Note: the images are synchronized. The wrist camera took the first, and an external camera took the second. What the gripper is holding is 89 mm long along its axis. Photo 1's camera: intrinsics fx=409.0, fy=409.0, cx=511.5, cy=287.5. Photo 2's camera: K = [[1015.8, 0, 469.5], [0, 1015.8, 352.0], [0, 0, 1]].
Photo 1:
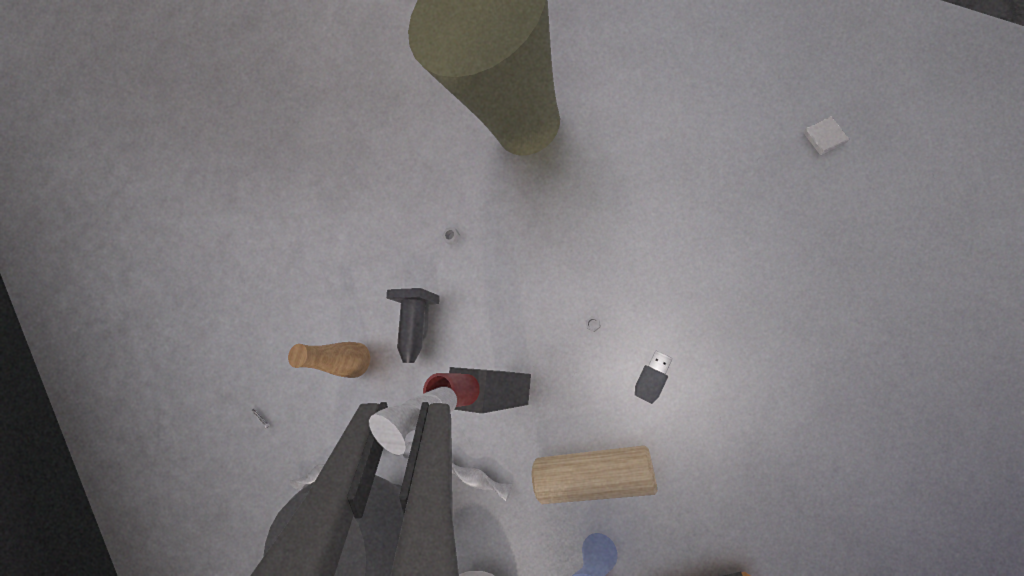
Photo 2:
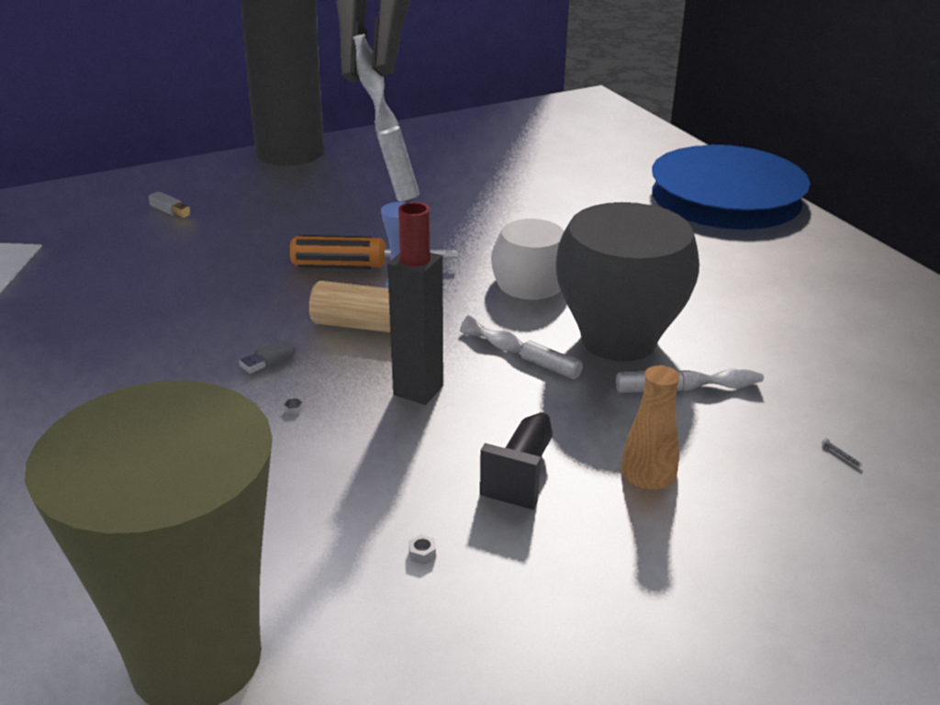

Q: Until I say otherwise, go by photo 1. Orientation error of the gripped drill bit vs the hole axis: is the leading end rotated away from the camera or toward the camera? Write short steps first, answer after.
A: Leading end at (443, 400)
50 mm back along its center line: (420, 414)
If it were straight, that would be at (378, 406)
The difference has a component of 37.7 px toward the camera
At about 2.46 px/mm, that's 37.7 / 2.46 = 15.3 mm
Its back end leans asin(15.3 / 50) = 18° that way, so its leading end points away from the camera
Answer: Away
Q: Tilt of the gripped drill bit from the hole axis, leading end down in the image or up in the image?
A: Up
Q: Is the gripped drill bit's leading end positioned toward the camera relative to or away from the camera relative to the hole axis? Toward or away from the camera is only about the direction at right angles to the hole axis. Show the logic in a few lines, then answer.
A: Photo 1: leading end at (443, 400), hole at (438, 390)
Photo 2: leading end at (409, 198), hole at (413, 208)
Let g be the gap along the axis, d the offset away from photo 1's camera, and s the offset downward in photo 1
s ≈ 4.7 mm
In photo 1 it looks -2.5 mm out along the axis: 0.47 g + 0.88 d - 0.02 s = -2.5
In photo 2 it looks 5.5 mm out along the axis: 0.9 g - 0.15 d + 0.41 s = 5.5
Solving: g = 3.2 mm, d = -4.5 mm
Answer: Toward
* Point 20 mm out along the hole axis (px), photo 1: (416, 391)
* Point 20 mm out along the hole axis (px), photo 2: (413, 174)
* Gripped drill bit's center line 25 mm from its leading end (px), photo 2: (395, 154)
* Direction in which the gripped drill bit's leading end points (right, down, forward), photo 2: [0.27, 0.88, 0.40]
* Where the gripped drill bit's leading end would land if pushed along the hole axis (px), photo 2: (409, 203)
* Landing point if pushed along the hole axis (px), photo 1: (446, 400)
